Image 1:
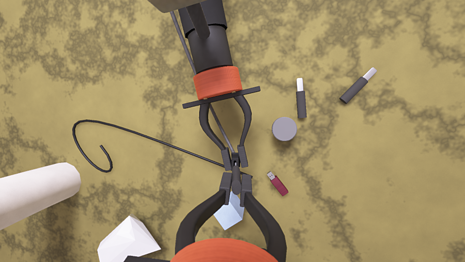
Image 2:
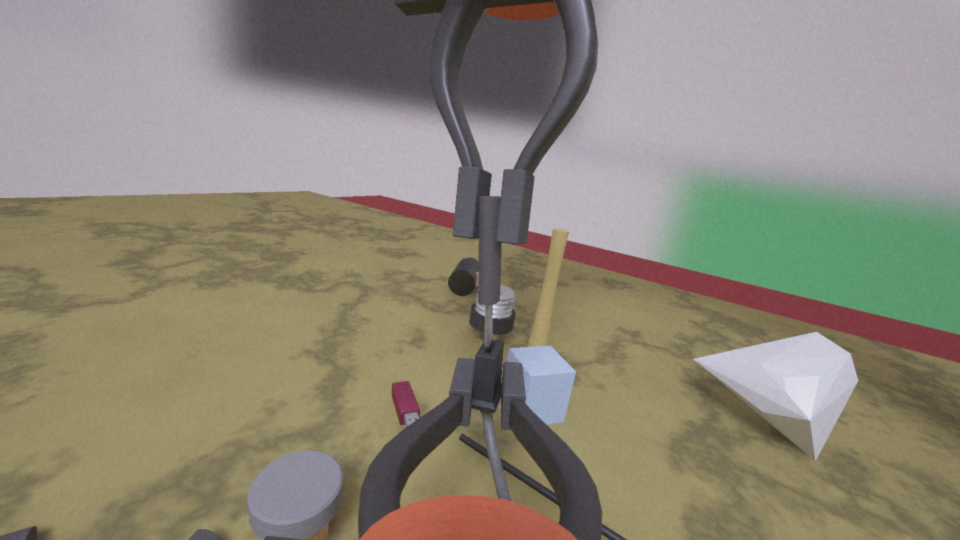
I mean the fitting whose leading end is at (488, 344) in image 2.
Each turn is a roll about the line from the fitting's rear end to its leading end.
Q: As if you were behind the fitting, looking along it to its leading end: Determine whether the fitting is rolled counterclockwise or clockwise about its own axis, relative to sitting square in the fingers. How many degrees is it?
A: 9° counterclockwise

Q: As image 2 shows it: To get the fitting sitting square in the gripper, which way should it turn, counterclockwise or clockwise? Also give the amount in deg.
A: 9° clockwise

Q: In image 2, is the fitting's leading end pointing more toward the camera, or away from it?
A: Away
